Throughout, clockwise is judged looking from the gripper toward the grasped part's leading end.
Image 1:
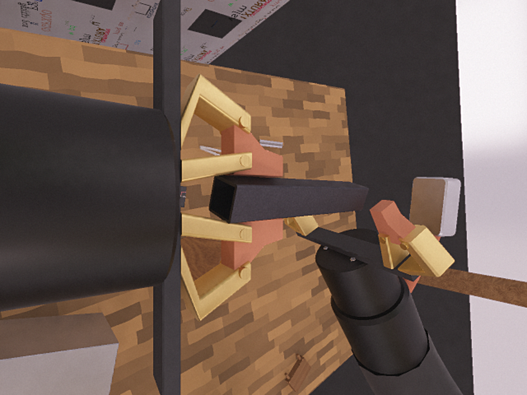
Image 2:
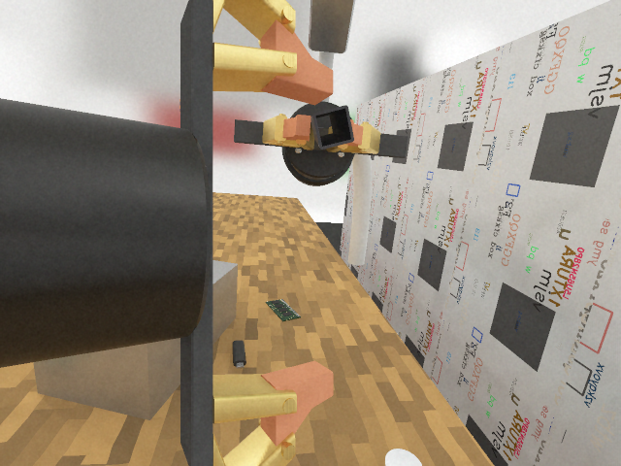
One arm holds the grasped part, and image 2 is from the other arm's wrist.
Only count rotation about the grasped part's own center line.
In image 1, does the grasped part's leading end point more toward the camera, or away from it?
Away

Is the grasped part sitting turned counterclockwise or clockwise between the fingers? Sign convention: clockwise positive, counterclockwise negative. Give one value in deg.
18.6
